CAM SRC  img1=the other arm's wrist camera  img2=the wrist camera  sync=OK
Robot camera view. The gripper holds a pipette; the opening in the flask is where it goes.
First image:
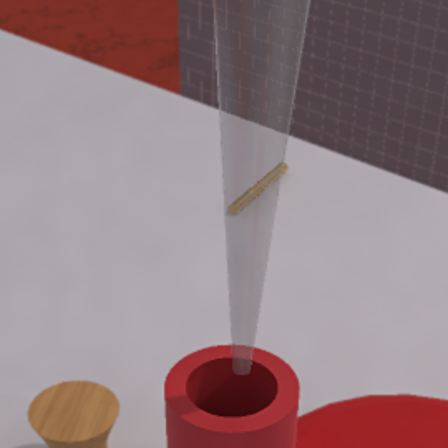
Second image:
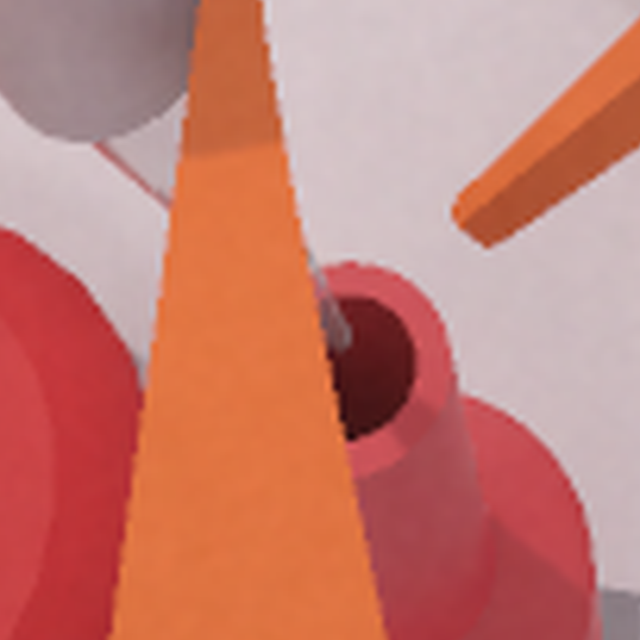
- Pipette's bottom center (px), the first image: (241, 370)
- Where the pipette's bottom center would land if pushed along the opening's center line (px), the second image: (342, 351)
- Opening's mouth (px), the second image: (342, 366)

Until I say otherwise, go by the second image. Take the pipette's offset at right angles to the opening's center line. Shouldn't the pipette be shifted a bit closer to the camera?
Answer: Yes

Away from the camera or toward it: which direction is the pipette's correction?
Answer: Toward the camera.
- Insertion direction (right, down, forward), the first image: [0.03, 0.74, 0.67]
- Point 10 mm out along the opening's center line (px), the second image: (327, 321)
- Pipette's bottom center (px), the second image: (338, 337)
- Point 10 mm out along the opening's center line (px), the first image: (232, 329)
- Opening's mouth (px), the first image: (231, 386)

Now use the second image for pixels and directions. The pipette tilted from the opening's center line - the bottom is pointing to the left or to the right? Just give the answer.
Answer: Right

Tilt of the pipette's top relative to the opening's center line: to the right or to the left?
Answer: Left
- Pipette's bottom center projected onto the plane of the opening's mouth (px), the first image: (240, 388)
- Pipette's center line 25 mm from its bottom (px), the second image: (249, 221)
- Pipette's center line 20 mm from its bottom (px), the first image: (248, 236)
